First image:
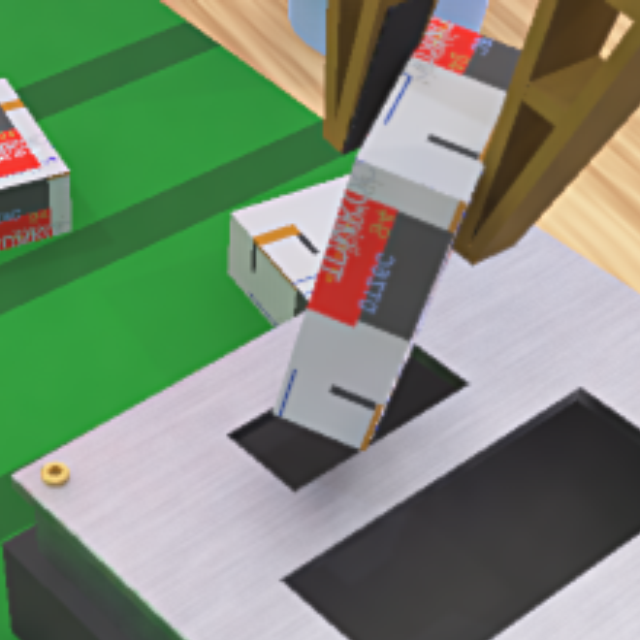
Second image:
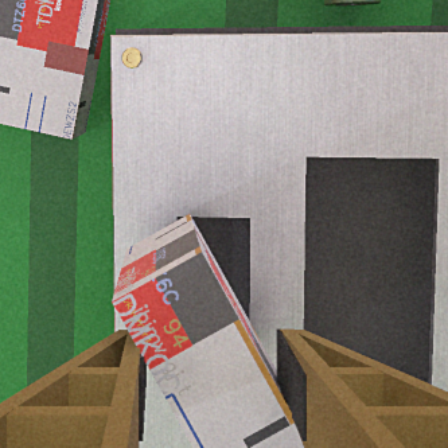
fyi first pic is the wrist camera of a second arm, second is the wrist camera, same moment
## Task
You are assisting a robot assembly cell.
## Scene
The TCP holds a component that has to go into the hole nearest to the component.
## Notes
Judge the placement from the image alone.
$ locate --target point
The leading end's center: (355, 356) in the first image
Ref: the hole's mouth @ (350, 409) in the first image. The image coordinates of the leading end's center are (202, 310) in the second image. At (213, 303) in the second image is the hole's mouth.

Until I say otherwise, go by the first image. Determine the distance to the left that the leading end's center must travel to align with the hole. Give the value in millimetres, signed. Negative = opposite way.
-0.4

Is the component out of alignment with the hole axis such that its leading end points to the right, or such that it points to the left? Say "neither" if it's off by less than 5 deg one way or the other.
left

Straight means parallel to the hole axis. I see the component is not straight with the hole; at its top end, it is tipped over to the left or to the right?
It is tipped to the right.

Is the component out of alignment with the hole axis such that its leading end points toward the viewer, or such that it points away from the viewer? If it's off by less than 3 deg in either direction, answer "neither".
neither

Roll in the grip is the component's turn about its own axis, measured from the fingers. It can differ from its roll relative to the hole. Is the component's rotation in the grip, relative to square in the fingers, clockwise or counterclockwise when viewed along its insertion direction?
Counterclockwise

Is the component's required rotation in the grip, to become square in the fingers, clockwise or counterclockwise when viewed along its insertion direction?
Clockwise

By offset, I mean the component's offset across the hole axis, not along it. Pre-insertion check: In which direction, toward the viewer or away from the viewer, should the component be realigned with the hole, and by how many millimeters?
Toward the viewer, 2.7 mm

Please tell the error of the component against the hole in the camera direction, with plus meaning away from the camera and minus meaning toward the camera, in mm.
+2.7 mm

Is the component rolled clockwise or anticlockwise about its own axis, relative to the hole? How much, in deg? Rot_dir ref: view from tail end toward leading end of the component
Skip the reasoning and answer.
29 deg anticlockwise

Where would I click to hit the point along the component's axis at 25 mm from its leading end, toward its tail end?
(398, 242)

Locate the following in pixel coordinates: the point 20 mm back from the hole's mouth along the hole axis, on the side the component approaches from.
(363, 320)

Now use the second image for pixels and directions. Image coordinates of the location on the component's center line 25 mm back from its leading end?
(209, 342)

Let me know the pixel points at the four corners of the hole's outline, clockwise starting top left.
(176, 216), (250, 218), (249, 388), (177, 385)

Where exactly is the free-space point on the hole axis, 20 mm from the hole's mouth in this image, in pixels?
(208, 334)

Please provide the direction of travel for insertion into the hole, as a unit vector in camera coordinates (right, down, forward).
[0.13, -0.10, 0.99]

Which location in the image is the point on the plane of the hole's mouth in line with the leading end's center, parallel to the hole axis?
(205, 296)

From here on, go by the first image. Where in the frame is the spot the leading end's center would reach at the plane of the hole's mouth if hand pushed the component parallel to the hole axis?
(349, 398)

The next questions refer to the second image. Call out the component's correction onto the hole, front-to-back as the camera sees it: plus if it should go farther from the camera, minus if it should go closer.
+1.4 mm

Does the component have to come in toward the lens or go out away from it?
out
